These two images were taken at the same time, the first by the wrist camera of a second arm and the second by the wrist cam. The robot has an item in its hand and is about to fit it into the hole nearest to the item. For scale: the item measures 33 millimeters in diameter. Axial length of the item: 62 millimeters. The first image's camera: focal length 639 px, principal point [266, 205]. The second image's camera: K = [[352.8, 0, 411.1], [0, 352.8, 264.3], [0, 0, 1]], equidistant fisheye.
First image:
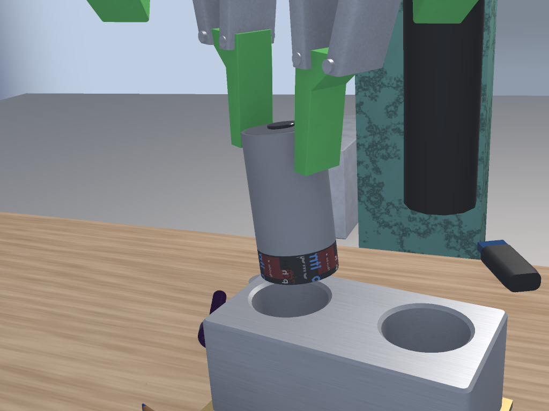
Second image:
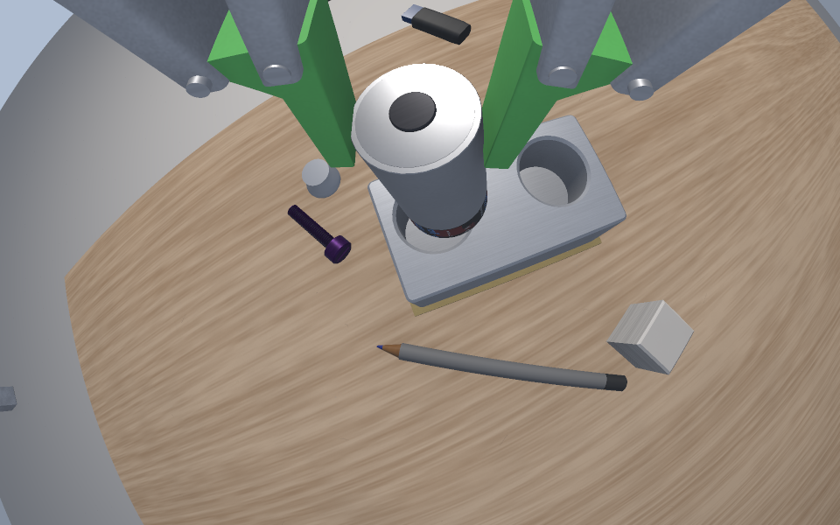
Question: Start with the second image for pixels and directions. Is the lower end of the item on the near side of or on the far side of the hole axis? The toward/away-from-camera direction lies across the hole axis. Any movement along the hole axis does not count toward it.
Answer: far side

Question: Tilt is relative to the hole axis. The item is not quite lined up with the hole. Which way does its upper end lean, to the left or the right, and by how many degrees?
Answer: To the left, 5.8°

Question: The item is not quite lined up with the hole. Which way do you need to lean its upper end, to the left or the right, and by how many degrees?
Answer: To the right, 5.8°

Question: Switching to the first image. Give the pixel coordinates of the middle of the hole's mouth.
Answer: [289, 296]

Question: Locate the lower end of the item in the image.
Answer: [299, 269]

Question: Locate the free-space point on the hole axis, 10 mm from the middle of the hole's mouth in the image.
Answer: [288, 275]

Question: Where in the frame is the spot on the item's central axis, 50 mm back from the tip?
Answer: [285, 153]

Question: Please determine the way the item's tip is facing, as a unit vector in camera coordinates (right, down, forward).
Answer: [0.13, 0.96, 0.26]

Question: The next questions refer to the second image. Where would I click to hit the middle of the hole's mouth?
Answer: [433, 213]

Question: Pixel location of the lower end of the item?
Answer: [445, 198]

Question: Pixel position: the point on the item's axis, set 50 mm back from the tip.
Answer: [421, 135]

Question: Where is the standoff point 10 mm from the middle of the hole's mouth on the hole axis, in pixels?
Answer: [432, 205]

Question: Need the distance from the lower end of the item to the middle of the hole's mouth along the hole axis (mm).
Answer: 13.9 mm

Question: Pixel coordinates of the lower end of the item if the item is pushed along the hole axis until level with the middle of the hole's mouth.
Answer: [446, 209]

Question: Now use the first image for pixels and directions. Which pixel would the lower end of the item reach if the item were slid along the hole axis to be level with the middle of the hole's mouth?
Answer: [301, 299]
